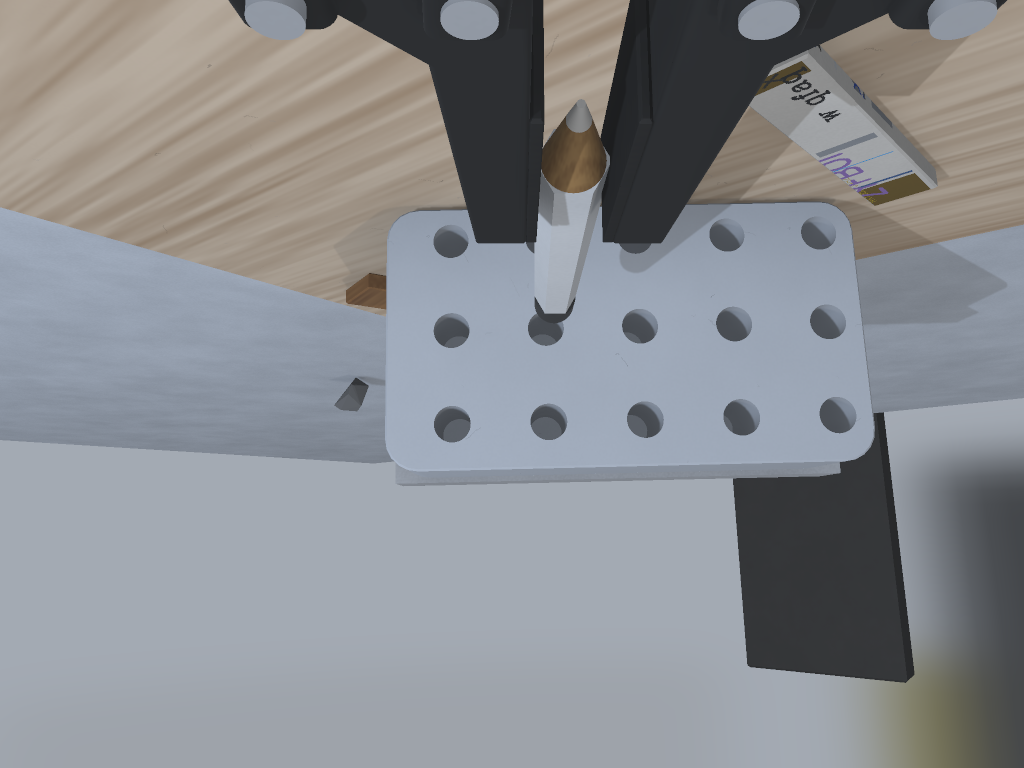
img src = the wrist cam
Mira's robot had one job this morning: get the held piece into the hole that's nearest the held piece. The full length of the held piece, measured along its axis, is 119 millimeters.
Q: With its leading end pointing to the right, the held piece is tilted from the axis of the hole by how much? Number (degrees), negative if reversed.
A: 0.4
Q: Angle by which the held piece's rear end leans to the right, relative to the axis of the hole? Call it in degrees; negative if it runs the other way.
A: -0.4
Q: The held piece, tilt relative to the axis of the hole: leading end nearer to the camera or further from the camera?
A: Further
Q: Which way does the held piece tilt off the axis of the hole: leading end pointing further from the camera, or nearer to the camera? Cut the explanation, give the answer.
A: Further
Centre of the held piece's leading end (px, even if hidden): [553, 304]
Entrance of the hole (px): [545, 328]
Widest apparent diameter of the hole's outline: 36 px
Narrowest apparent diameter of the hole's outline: 34 px
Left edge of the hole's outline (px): [528, 325]
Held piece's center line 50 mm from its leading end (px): [560, 257]
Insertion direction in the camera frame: [0.00, 0.19, 0.98]
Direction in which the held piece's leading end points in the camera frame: [0.02, 0.09, 1.00]
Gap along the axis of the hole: 25.5 mm
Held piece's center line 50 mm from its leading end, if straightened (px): [565, 235]
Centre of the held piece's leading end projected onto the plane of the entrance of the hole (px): [549, 328]
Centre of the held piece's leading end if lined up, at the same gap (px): [549, 304]
